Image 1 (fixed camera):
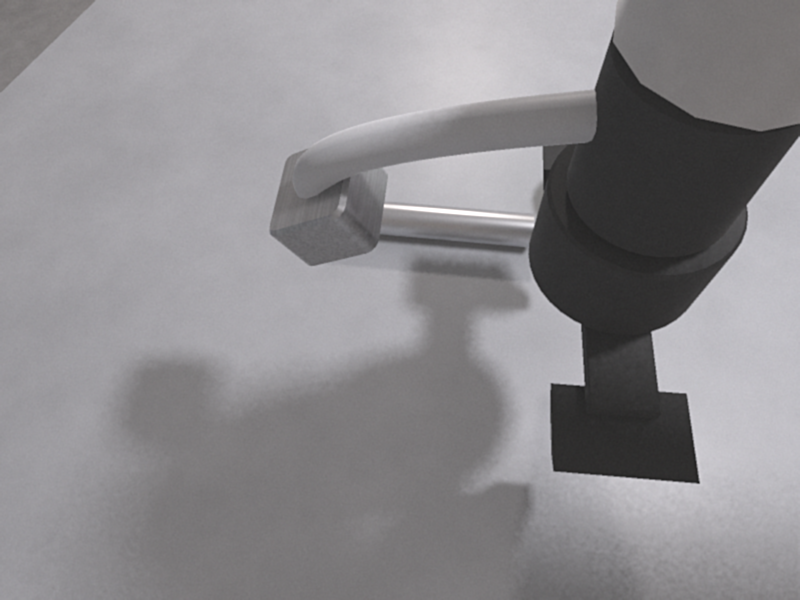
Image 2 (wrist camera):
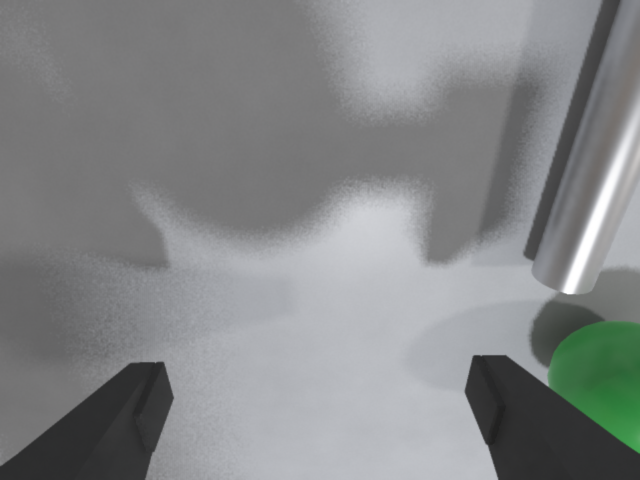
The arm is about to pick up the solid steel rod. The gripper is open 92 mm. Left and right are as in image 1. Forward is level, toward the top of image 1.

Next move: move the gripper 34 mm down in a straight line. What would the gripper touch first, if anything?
Nothing
